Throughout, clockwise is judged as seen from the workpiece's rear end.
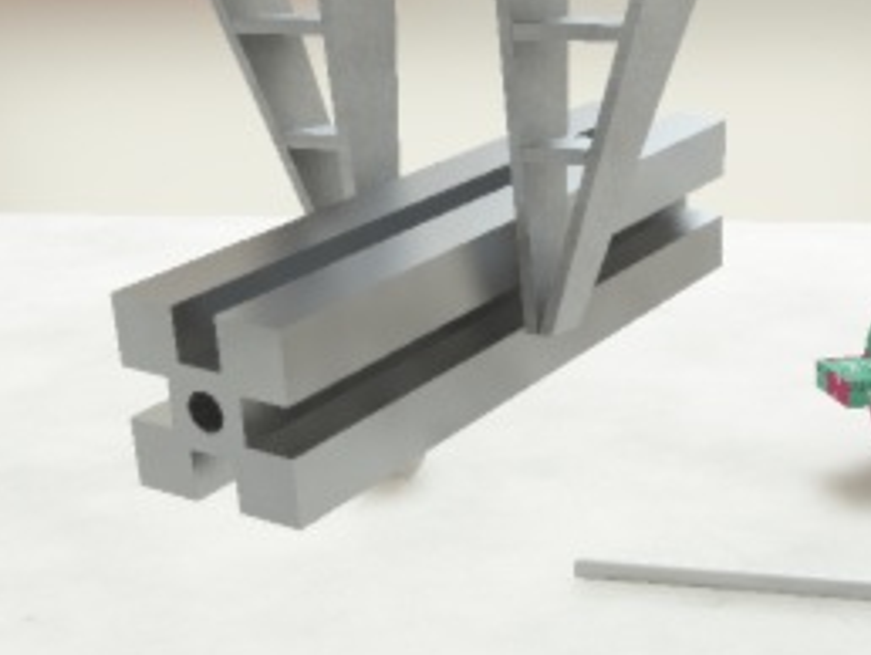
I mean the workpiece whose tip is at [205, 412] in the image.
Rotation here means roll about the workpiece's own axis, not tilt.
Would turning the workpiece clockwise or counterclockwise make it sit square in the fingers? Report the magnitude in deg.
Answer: clockwise, 5 degrees
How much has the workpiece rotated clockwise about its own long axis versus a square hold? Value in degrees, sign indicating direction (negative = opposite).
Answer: -5
